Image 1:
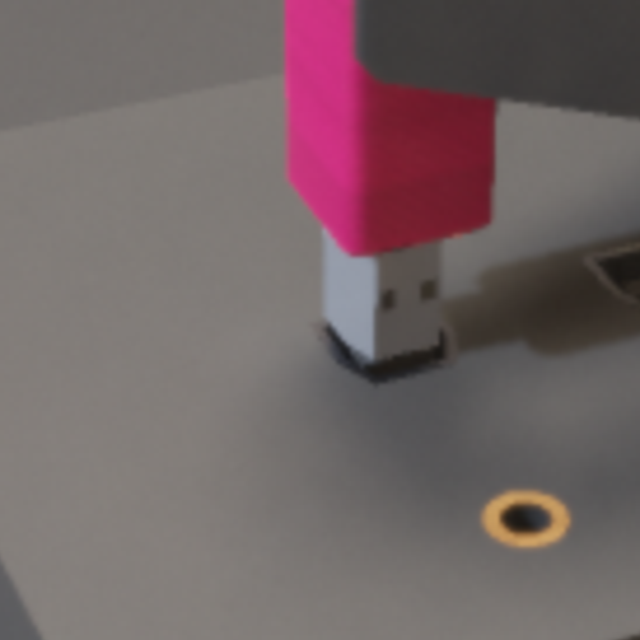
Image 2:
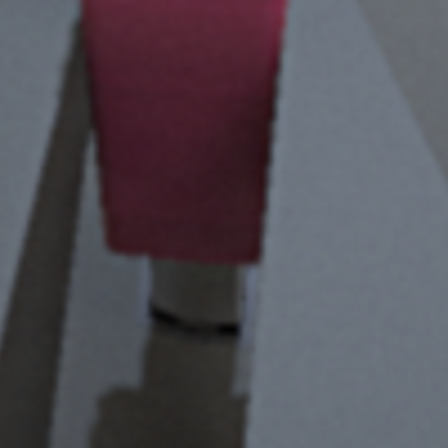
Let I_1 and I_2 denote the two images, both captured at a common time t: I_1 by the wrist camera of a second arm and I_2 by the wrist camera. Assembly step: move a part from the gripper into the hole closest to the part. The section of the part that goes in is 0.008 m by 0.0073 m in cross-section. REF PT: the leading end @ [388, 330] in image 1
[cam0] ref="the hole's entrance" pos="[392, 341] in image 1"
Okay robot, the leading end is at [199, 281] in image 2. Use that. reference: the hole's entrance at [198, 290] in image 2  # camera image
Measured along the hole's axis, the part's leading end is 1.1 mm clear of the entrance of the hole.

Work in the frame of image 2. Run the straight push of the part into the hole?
Yes. It's lined up and straight, so push it straight in.
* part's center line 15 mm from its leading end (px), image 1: [389, 170]
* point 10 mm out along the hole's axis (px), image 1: [392, 237]
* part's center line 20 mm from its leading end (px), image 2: [194, 138]
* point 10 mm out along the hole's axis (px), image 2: [195, 224]
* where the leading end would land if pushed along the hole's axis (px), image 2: [200, 288]
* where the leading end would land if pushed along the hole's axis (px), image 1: [388, 341]

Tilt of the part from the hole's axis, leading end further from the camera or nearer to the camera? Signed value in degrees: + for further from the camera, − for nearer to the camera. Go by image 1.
0
